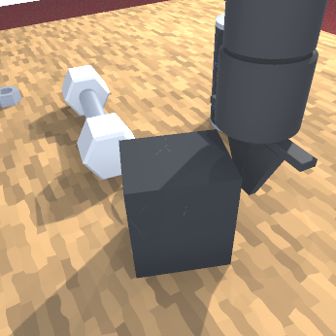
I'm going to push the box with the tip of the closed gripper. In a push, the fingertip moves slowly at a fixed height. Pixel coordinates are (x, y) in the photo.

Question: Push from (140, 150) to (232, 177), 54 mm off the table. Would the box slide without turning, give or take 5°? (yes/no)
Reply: no
